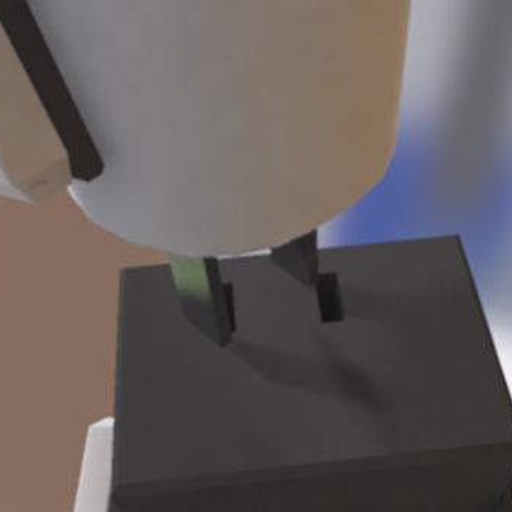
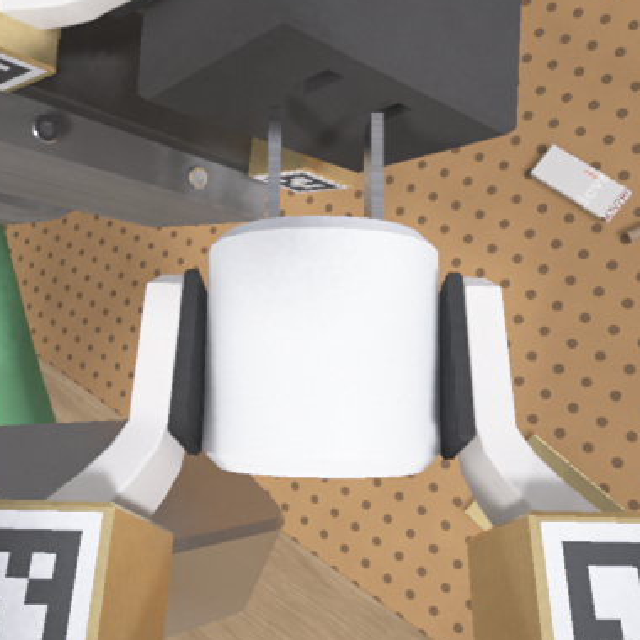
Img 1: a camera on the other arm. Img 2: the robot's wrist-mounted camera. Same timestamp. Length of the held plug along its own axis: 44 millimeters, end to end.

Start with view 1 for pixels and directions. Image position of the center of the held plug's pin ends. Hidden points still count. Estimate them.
[253, 301]

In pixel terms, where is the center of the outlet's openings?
[275, 302]

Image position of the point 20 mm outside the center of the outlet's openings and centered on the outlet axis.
[261, 144]

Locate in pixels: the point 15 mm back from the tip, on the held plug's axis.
[236, 177]

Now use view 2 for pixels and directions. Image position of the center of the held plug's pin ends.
[324, 118]

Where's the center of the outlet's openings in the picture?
[351, 99]

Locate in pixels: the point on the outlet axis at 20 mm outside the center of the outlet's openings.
[342, 251]

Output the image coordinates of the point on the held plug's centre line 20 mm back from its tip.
[322, 271]

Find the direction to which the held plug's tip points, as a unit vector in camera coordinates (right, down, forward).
[0.02, -0.99, 0.13]

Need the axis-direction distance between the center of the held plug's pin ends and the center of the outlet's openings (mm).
2.8

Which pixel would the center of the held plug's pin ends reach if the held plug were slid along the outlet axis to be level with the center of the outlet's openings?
[325, 97]

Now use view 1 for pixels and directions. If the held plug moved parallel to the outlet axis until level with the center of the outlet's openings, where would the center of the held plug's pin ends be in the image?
[255, 318]

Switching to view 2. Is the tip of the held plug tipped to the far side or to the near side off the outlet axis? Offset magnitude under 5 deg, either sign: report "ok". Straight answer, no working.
ok

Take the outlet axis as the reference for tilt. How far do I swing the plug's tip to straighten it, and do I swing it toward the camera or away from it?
3.1°, toward the camera

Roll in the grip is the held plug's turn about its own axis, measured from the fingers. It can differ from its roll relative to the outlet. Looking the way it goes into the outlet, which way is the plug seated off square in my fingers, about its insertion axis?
Clockwise

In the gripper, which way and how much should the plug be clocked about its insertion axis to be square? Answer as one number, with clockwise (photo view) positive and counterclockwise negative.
-5.0°

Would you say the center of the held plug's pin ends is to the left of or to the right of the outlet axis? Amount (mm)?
3.3 mm left

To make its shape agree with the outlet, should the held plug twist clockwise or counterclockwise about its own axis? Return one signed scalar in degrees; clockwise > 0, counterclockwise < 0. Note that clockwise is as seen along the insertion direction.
37.6

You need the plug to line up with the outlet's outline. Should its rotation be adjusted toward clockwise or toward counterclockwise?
It should be adjusted toward clockwise.

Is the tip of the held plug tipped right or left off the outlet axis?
Left

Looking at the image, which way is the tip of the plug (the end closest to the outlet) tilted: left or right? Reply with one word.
left
